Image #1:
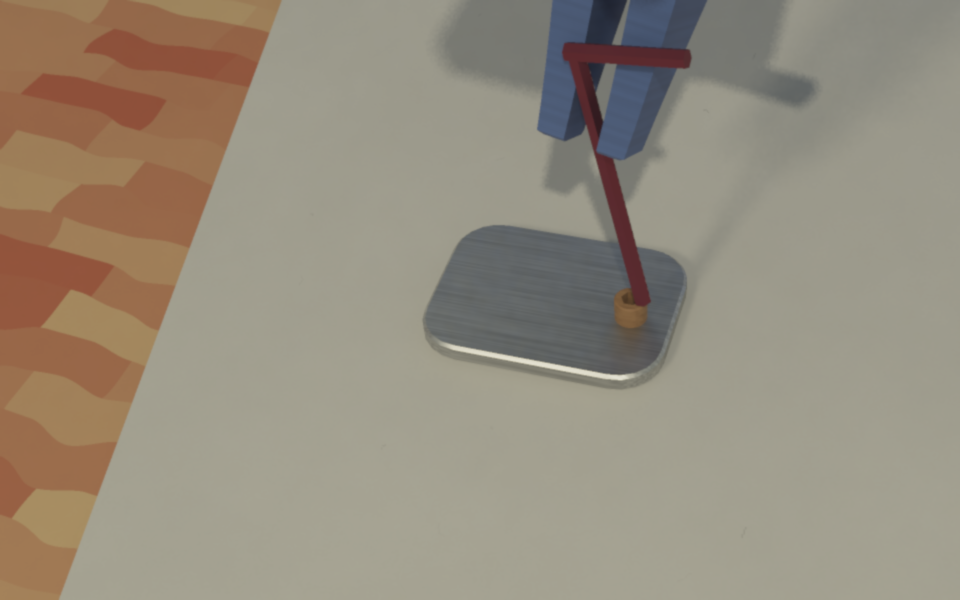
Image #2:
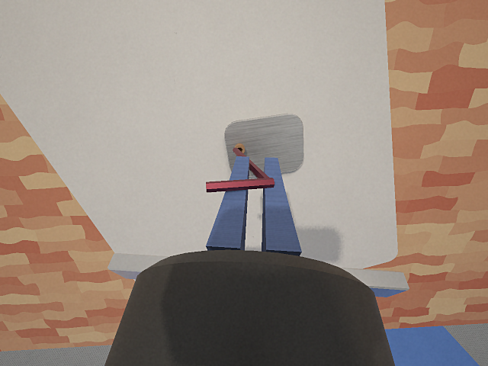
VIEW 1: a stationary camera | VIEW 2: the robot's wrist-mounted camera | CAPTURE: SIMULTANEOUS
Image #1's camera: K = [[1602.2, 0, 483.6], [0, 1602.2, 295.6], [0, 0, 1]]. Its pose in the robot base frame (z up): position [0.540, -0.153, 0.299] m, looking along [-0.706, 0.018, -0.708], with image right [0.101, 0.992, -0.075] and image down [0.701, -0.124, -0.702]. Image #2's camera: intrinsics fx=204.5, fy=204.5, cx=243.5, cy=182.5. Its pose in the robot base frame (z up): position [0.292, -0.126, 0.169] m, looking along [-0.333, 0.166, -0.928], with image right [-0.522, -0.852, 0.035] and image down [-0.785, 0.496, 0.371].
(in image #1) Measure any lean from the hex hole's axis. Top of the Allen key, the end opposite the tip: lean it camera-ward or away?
Camera-ward
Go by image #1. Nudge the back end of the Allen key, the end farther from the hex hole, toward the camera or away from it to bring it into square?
Toward the camera
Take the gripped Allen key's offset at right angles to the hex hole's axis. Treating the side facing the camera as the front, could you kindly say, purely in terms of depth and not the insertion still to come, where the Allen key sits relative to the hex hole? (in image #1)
In front of it
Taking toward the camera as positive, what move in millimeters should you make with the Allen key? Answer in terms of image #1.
-2 mm
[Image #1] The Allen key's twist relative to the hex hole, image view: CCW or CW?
CW
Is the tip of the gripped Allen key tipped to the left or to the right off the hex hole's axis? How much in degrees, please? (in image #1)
Right, 11°
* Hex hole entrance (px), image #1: (630, 298)
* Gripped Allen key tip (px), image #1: (643, 301)
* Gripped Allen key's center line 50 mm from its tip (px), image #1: (600, 144)
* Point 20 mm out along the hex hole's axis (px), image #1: (629, 240)
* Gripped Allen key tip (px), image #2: (235, 150)
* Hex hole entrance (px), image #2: (239, 150)
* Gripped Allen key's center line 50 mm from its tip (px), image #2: (252, 167)
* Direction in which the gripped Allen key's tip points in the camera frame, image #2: [-0.23, -0.34, 0.91]
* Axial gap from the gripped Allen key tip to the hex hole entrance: 1 mm
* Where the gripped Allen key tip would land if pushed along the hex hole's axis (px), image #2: (235, 149)
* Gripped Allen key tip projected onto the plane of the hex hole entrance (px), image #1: (643, 303)
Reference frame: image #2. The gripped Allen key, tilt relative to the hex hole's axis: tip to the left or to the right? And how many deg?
Left, 11°
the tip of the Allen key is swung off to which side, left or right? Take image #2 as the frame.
left
